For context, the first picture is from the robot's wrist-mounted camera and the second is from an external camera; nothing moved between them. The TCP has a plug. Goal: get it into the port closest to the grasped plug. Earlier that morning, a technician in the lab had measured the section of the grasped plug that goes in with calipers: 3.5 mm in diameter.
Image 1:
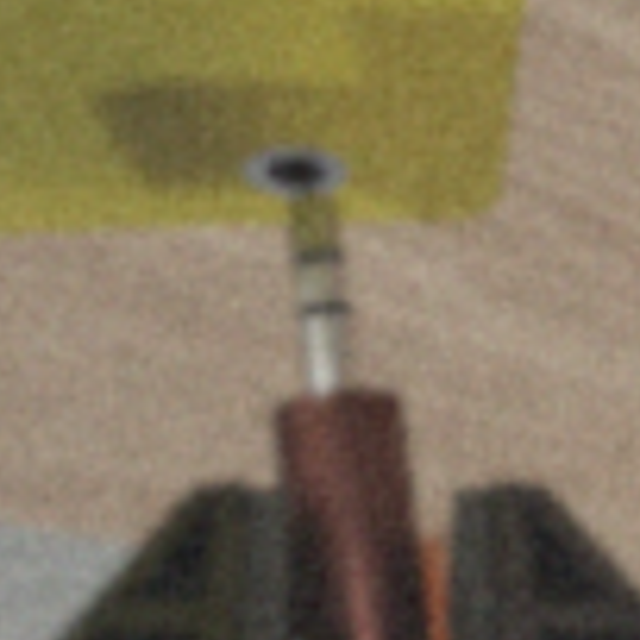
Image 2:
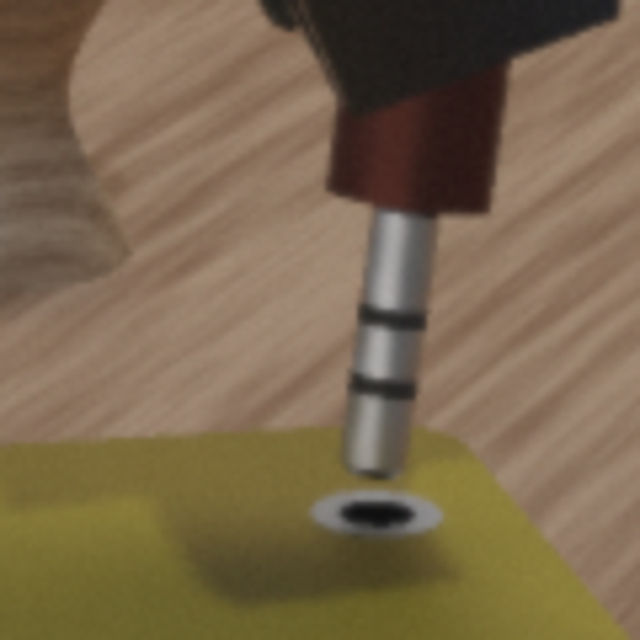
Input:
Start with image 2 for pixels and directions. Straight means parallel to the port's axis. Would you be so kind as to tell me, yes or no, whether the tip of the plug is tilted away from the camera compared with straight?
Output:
No
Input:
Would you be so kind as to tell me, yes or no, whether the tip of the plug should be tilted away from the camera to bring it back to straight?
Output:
Yes
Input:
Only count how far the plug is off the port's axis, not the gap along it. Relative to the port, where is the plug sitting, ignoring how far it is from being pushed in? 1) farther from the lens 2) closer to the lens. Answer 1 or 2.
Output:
1
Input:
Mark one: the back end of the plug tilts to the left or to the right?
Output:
right
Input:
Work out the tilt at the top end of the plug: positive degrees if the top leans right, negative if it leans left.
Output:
+6°
